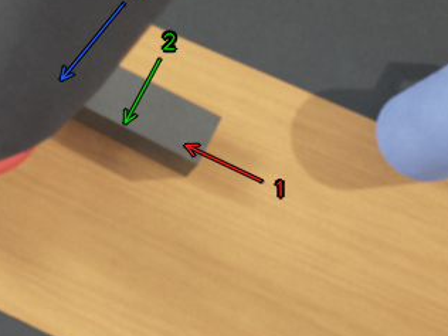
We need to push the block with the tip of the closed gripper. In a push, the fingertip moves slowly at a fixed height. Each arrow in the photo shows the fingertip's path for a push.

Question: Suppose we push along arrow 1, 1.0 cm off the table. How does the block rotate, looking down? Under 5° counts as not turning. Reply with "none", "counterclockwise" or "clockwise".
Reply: none
